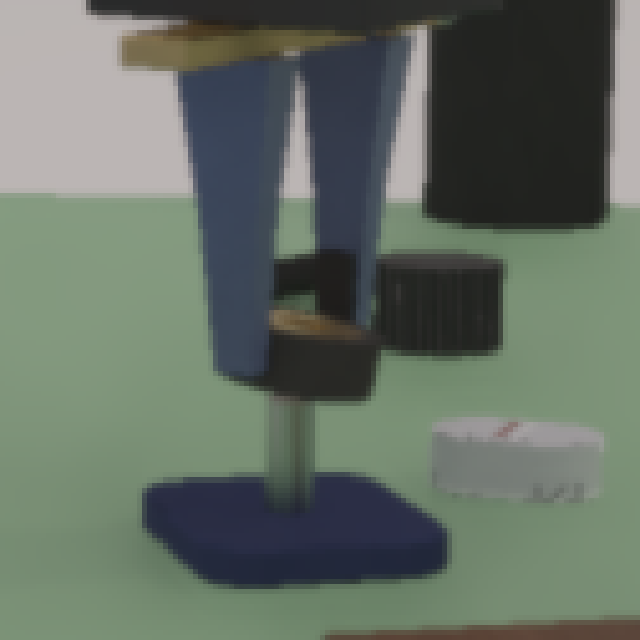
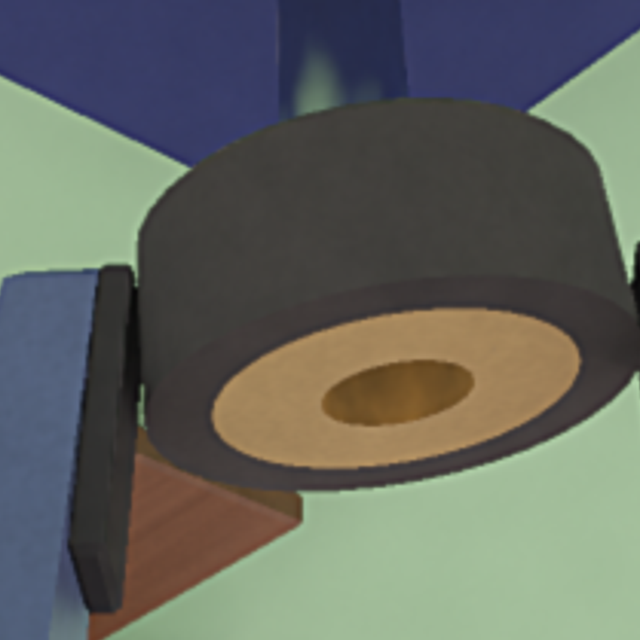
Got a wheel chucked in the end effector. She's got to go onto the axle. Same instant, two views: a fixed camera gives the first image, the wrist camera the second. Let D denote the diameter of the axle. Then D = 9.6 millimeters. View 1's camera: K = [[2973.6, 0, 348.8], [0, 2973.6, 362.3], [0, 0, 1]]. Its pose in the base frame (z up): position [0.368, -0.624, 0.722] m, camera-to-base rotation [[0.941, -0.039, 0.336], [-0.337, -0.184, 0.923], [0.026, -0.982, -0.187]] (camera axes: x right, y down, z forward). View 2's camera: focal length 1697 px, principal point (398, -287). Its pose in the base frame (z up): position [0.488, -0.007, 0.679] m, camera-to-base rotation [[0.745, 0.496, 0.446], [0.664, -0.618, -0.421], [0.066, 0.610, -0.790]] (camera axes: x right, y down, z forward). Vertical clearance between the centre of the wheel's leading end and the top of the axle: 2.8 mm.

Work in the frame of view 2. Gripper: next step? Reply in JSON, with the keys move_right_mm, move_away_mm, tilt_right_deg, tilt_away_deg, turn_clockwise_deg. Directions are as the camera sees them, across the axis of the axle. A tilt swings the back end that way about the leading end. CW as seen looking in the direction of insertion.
{"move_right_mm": -1.5, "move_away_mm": 0.6, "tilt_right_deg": -5, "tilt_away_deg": -9, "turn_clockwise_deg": 0}
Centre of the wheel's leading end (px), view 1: (292, 383)
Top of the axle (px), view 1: (291, 399)
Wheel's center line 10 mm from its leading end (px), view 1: (302, 334)
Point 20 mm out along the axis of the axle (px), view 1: (293, 299)
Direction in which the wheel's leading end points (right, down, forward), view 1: [-0.19, 0.96, 0.18]
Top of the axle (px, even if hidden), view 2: (348, 189)
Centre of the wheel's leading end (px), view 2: (371, 217)
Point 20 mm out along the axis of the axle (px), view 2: (362, 464)
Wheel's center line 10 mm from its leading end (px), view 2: (393, 359)
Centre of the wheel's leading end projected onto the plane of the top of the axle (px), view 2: (369, 182)
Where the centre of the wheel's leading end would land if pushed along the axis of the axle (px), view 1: (292, 397)
